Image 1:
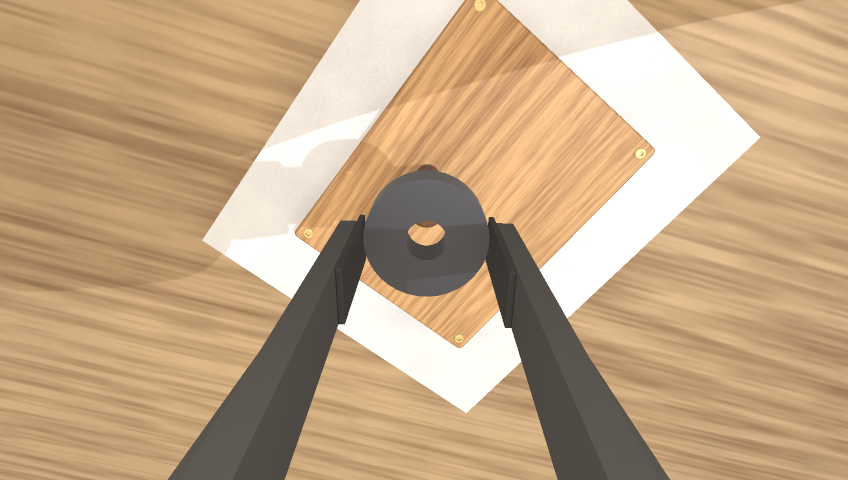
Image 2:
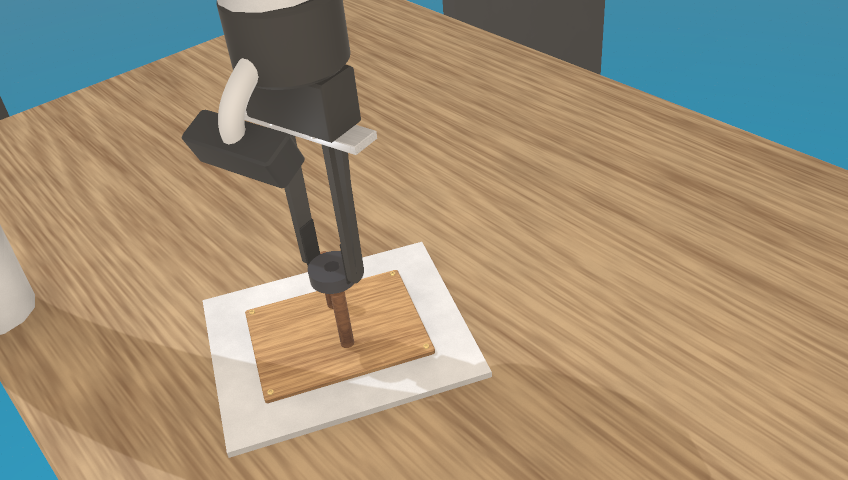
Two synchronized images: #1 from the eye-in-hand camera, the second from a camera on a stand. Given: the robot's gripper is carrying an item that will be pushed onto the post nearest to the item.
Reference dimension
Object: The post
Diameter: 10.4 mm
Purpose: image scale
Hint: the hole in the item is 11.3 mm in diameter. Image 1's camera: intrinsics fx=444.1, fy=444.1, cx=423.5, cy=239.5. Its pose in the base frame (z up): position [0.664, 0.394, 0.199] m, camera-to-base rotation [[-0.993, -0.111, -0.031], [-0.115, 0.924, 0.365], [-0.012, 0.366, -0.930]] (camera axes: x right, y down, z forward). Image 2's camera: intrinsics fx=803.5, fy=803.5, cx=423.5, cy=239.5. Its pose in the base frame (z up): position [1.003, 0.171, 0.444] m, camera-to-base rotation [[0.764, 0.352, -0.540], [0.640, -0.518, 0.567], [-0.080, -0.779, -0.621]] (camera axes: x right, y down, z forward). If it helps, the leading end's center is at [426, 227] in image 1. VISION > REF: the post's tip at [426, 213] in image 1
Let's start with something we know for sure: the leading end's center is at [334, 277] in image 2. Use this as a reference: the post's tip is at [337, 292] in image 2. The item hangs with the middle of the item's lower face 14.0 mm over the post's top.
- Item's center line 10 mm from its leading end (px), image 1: [426, 240]
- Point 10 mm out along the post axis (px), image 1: [426, 224]
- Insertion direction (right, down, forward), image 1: [0.01, -0.37, 0.93]
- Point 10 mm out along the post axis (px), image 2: [335, 281]
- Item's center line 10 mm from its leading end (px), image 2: [331, 267]
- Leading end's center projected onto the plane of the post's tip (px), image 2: [337, 292]
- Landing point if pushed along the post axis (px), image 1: [426, 212]
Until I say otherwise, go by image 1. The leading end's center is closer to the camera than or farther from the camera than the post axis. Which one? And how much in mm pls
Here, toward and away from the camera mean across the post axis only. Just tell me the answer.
0.4 mm closer
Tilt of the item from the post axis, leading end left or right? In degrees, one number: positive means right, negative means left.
0
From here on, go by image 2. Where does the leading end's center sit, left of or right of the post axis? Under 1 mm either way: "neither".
neither
